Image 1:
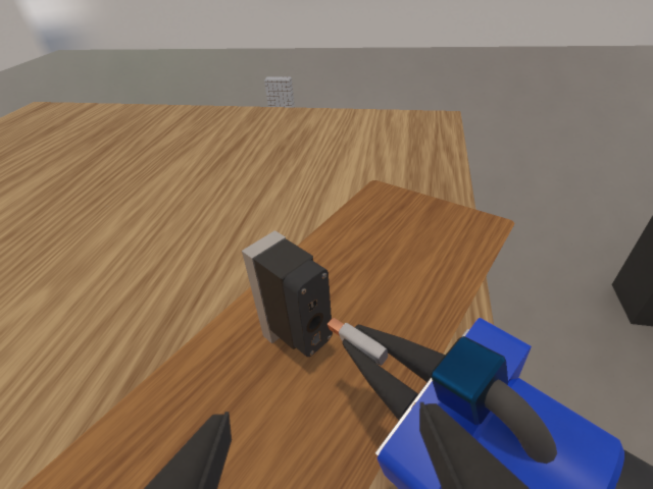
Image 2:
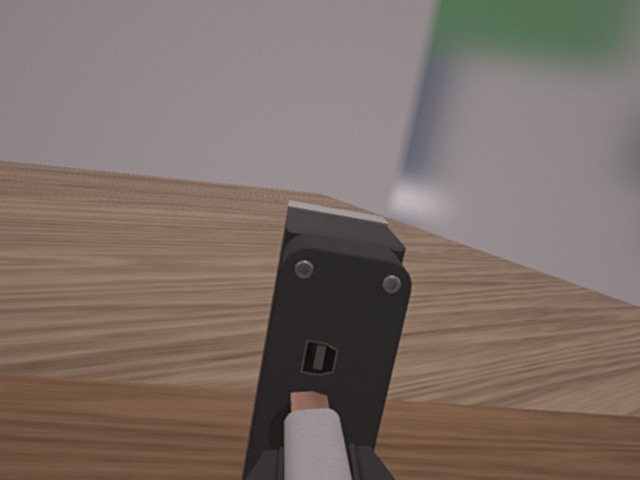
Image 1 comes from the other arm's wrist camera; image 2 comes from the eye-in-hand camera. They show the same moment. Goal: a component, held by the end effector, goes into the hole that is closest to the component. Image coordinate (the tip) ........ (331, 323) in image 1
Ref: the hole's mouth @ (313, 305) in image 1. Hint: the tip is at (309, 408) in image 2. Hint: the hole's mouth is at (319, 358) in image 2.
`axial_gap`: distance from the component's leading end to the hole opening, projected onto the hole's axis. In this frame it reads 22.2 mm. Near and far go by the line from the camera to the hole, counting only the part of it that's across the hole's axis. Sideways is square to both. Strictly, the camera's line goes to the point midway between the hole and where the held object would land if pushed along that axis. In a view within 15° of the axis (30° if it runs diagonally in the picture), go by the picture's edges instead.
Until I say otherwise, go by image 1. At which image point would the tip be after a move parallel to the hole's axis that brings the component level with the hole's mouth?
(310, 307)
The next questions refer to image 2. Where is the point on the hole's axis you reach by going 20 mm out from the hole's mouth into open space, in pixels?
(322, 401)
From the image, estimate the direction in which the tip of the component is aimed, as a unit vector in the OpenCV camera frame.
[-0.07, -0.18, 0.98]
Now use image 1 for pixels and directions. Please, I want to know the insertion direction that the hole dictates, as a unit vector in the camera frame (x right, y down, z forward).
[-0.71, -0.42, 0.56]
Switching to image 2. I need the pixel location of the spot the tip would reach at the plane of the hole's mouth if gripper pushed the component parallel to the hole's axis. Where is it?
(308, 360)
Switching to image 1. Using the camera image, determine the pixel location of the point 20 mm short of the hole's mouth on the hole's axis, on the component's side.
(331, 318)
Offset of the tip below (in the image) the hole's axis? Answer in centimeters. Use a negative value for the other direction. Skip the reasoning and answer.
0.27
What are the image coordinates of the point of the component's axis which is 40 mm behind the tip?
(375, 351)
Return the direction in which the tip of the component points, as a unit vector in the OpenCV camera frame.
[-0.73, -0.37, 0.57]
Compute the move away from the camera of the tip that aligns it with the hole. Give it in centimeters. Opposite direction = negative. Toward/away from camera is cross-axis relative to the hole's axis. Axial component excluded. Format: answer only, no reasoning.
0.06
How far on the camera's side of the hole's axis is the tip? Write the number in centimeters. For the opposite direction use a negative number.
0.06
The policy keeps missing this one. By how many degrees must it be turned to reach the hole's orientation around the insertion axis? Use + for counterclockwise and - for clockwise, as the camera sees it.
-12°
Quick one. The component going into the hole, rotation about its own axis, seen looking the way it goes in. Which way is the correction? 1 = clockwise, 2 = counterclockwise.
1
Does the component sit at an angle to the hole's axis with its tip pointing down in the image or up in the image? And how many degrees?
down, 3°
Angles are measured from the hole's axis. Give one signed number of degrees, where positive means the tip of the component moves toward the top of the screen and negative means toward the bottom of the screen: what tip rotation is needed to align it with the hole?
3
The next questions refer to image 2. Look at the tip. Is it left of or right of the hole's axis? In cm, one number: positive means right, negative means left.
-0.28
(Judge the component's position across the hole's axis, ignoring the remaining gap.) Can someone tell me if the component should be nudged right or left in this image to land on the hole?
It should be nudged right.
